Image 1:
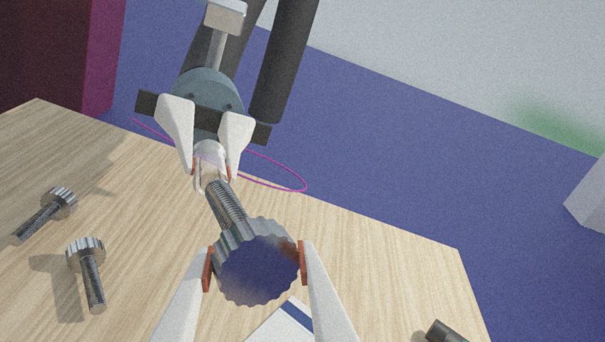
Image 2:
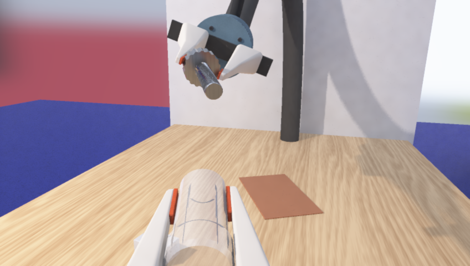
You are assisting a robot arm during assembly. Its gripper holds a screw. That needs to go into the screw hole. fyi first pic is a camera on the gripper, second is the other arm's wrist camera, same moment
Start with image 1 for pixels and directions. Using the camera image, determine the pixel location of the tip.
(217, 190)
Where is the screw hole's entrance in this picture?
(210, 183)
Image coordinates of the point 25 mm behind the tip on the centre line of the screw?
(231, 216)
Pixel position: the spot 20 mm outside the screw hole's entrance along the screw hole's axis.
(211, 198)
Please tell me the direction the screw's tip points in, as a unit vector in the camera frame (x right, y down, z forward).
[-0.40, -0.39, 0.83]
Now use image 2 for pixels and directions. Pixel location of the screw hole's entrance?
(202, 188)
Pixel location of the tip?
(214, 91)
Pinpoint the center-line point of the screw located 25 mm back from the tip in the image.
(207, 79)
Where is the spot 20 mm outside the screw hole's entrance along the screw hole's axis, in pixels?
(203, 167)
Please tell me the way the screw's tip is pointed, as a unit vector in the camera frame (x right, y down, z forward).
[0.23, 0.44, -0.87]
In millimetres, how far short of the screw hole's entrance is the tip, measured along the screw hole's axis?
66.8 mm
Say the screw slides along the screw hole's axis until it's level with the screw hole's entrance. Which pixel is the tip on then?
(214, 135)
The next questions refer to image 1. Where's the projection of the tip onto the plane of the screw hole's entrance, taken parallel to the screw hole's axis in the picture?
(211, 140)
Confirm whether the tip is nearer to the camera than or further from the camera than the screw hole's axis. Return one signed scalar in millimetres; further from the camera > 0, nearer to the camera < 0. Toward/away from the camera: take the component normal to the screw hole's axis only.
-28.2
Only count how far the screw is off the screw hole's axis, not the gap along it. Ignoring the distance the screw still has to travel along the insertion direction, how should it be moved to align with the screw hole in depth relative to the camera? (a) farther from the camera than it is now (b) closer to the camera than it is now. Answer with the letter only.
a
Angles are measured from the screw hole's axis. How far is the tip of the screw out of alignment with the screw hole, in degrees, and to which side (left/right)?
10.3 degrees, left
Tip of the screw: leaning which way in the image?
Left
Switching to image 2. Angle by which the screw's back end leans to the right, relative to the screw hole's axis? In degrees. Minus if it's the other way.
-10.0
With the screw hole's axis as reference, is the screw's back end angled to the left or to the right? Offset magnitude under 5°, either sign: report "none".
left
